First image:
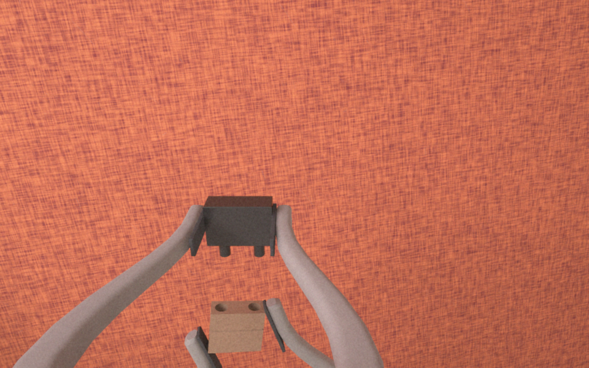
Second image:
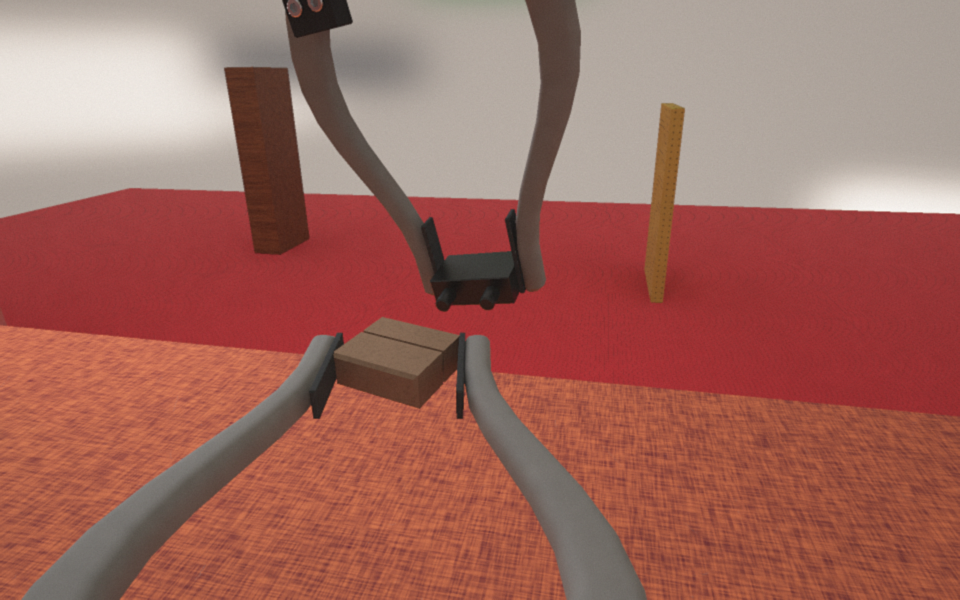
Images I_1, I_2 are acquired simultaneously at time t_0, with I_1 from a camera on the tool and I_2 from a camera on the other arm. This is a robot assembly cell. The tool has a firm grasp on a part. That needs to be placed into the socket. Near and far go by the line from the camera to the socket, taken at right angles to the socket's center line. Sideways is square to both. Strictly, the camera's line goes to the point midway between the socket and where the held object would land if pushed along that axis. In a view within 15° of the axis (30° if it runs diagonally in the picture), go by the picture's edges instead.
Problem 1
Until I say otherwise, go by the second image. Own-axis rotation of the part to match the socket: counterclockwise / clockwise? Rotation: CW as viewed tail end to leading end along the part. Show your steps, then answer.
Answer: Across its leading end, its midline runs from (435, 306) to (493, 304)
Matched to the socket, that would run from (434, 301) to (494, 309)
So it's rolled about 10° clockwise
=> Counterclockwise

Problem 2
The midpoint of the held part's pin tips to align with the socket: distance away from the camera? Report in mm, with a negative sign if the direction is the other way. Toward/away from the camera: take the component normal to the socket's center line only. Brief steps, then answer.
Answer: The second image: leading end at (463, 305), socket at (420, 340)
The first image: leading end at (242, 254), socket at (238, 307)
Let g be the gap along the axis, d the offset away from the second image's camera, and s the offset downward in the second image
s ≈ 0.5 mm
In the second image it looks 20.1 mm out along the axis: 0.68 g - 0.73 d = 20.1
In the first image it looks 25.2 mm out along the axis: 0.8 g + 0.39 d + 0.46 s = 25.2
Solving: g = 30.7 mm, d = 1.1 mm
=> -1.1

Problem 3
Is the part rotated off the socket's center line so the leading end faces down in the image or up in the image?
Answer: Down
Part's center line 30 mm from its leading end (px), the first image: (238, 203)
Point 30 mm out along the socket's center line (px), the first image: (243, 257)
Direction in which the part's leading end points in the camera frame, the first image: [-0.01, 0.91, 0.42]
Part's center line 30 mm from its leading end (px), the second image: (486, 266)
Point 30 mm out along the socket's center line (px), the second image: (463, 303)
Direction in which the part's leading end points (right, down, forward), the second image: [-0.29, 0.52, -0.80]
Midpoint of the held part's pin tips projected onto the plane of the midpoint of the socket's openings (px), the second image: (419, 343)
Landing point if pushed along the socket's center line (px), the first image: (237, 305)
